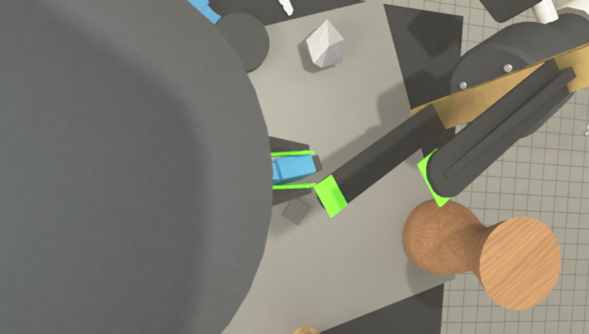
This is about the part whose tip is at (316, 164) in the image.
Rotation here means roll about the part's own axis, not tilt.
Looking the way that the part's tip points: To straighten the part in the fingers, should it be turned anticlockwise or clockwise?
Clockwise
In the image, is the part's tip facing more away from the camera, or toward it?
Away
